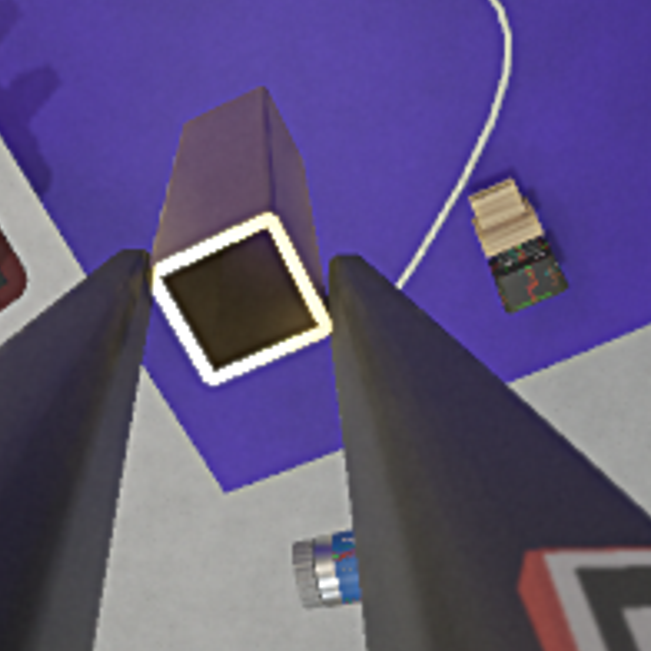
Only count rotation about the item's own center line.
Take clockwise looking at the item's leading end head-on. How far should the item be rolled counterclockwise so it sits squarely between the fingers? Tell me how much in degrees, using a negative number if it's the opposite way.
28
